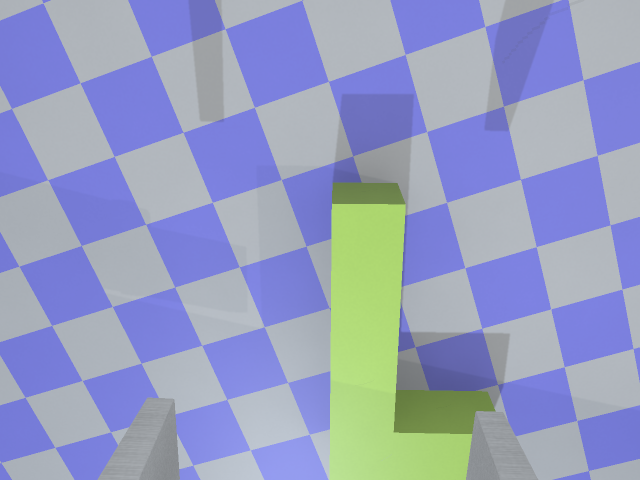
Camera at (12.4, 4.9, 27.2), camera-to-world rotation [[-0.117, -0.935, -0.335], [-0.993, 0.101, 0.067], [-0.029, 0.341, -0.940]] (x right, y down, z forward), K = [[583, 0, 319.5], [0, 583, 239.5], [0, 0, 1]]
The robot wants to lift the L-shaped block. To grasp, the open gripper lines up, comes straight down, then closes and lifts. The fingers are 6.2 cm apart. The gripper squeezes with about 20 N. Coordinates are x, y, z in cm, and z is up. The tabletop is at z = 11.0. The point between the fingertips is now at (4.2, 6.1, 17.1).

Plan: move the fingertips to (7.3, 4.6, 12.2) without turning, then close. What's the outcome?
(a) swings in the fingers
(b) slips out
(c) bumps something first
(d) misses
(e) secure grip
e

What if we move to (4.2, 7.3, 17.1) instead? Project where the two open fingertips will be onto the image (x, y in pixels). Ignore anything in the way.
(124, 444) and (414, 457)

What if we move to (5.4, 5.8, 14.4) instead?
(207, 328) and (458, 338)

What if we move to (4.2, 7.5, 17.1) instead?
(114, 445) and (404, 457)

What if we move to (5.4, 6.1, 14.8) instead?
(191, 337) and (448, 347)

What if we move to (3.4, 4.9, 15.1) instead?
(254, 410) and (505, 420)

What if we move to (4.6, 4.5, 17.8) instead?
(241, 444) and (560, 457)
